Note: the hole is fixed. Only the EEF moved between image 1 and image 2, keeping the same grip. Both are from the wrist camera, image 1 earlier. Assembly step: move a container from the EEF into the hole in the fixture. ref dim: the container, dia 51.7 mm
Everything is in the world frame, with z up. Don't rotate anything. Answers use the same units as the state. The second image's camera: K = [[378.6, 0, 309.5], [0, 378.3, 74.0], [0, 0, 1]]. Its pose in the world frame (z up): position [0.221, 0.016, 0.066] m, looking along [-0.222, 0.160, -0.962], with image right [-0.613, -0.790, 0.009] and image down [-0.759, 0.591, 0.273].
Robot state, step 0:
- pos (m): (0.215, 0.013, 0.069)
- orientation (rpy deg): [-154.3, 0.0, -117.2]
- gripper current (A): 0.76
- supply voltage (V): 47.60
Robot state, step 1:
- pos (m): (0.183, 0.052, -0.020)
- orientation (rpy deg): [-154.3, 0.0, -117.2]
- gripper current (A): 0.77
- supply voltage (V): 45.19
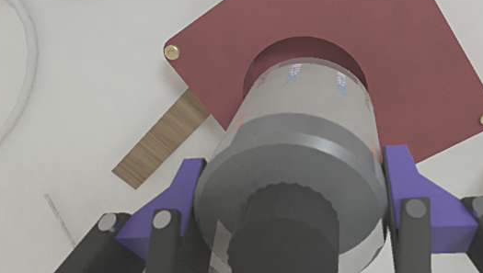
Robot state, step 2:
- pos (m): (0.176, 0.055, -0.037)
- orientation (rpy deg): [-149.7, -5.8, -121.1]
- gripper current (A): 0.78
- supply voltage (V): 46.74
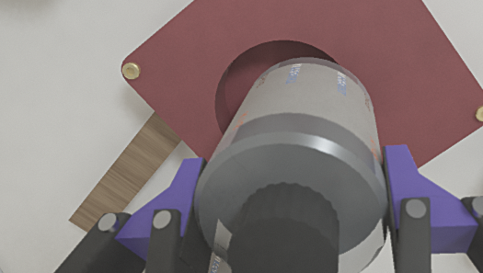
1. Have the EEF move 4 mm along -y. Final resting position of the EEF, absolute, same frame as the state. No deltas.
(0.176, 0.051, -0.037)
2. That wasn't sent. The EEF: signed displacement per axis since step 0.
(-0.039, 0.042, -0.106)
